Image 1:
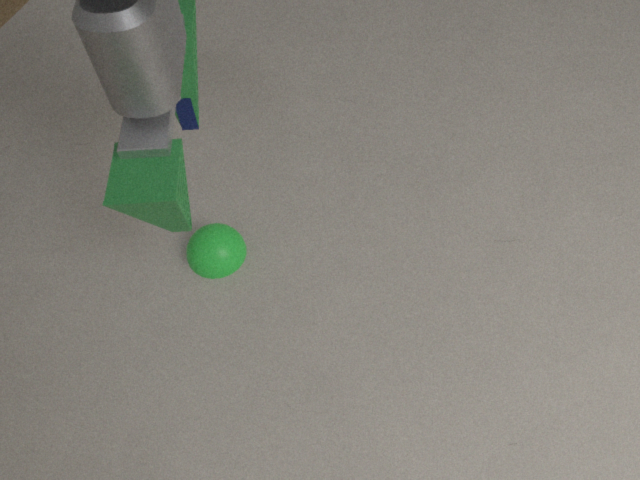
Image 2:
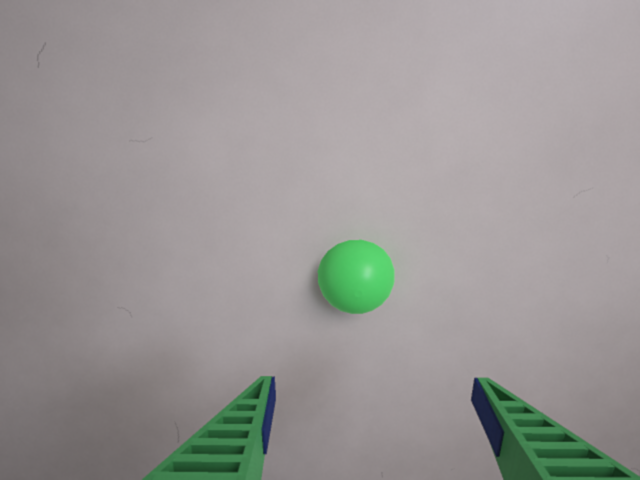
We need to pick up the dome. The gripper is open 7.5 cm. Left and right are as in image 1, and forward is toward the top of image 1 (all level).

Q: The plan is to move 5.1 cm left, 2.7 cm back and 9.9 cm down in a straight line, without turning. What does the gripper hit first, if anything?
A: The table
